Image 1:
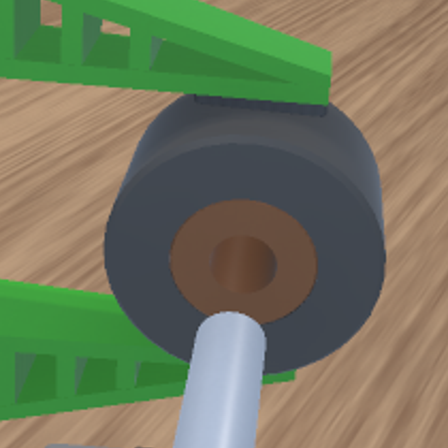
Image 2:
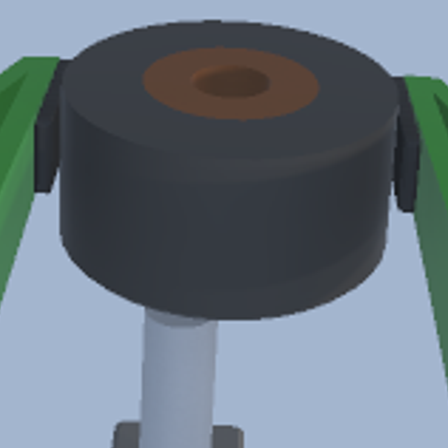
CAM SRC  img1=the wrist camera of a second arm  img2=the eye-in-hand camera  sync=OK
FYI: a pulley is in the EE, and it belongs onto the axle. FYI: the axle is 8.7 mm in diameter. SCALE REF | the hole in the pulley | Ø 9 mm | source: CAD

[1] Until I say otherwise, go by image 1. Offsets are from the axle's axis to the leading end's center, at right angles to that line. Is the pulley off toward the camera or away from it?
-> toward
